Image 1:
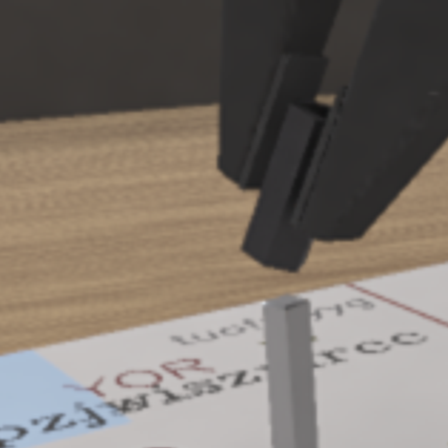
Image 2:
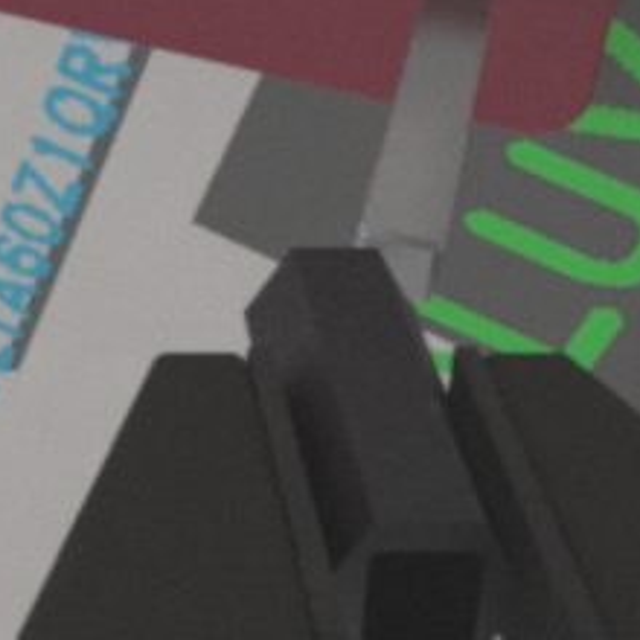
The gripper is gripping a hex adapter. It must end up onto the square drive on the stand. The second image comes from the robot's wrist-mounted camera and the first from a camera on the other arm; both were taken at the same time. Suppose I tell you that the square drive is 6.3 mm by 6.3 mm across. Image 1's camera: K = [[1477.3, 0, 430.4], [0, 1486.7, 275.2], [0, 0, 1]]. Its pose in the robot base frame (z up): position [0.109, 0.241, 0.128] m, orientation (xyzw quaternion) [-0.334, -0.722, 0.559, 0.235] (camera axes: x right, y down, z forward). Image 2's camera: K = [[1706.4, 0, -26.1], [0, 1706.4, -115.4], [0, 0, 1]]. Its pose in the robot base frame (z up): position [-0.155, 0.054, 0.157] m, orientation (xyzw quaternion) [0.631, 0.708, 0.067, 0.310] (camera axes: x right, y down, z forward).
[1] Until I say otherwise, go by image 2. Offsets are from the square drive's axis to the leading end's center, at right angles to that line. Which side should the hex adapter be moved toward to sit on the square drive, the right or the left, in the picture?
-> right

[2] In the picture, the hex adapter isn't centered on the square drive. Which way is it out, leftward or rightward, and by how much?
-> Leftward, 3.9 mm

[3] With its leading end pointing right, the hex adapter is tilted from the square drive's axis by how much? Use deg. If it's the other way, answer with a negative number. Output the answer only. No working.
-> -20

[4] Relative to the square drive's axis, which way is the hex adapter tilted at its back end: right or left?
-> right

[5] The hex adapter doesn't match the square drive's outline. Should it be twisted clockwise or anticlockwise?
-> clockwise

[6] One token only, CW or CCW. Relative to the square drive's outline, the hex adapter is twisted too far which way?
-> CCW

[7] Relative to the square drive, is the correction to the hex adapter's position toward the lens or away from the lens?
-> Away from the lens

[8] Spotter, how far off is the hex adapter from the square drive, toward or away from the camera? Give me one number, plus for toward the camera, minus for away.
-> +0.7 mm

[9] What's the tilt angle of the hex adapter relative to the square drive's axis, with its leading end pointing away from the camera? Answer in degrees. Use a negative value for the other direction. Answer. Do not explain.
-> 12

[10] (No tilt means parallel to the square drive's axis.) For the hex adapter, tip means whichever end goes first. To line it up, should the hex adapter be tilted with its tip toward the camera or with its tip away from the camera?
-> Tilt it 12° with its tip toward the camera.

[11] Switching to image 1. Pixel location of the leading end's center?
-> (272, 257)

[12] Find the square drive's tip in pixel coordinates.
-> (286, 299)

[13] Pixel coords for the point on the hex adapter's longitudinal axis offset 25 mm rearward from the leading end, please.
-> (317, 130)

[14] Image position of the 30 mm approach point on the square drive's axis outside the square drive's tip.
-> (275, 132)

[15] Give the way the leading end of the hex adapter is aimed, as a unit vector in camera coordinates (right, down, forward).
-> [-0.35, 0.87, 0.34]

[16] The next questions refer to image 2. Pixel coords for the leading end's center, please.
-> (328, 309)

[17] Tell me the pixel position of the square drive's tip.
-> (394, 268)

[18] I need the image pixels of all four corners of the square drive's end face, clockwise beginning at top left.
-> (364, 234), (434, 252), (424, 302), (355, 284)

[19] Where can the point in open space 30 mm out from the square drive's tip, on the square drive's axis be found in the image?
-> (318, 586)

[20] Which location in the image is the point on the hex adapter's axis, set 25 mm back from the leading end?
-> (408, 554)

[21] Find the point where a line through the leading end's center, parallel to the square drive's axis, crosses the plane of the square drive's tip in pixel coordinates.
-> (345, 247)

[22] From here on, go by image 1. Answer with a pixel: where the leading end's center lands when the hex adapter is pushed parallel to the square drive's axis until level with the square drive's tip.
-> (275, 295)

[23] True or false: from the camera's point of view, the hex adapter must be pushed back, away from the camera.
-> False
